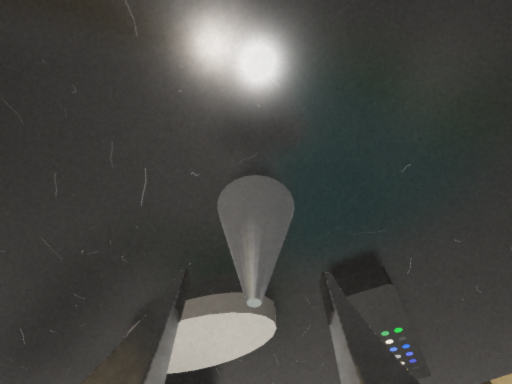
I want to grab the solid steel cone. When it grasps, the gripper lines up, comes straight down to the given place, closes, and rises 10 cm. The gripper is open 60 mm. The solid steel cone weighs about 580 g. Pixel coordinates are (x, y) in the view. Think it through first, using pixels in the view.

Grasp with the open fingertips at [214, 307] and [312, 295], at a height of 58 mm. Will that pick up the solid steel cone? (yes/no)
Way in: clear.
Between the pads: nothing. They close 13 mm to the side of it.
Answer: no
